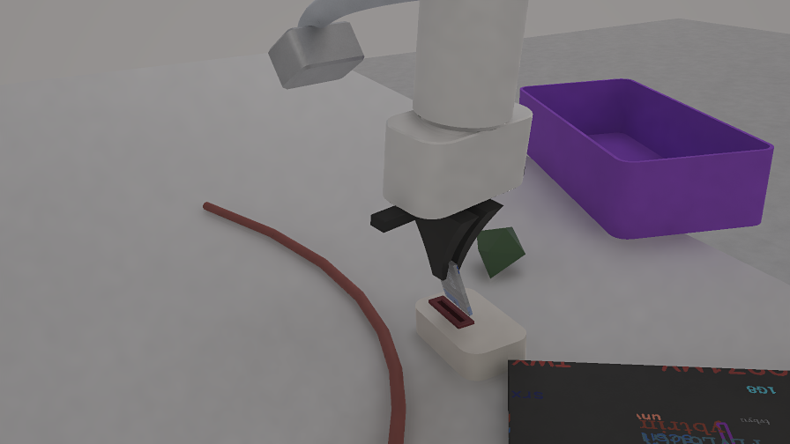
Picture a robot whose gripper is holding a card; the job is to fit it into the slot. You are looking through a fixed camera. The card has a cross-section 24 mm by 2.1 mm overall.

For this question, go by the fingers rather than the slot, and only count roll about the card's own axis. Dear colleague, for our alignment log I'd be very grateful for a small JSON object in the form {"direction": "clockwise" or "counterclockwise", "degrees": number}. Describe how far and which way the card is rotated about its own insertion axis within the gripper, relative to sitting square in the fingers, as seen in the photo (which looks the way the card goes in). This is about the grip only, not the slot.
{"direction": "clockwise", "degrees": 17.3}
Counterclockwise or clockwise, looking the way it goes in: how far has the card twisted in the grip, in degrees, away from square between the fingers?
clockwise, 17.3 degrees
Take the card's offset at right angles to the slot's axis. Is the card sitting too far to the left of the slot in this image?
No
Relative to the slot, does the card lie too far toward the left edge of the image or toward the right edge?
It lies too far toward the right edge.
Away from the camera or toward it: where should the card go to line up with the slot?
Away from it
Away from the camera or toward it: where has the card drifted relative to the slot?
Toward it
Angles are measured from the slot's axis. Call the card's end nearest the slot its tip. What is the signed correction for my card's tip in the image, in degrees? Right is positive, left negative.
-13.9°
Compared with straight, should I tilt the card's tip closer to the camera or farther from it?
Closer to the camera.
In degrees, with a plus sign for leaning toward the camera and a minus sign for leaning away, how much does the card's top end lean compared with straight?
+7.9°
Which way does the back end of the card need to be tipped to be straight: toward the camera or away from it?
The back end needs to be tipped away from the camera.
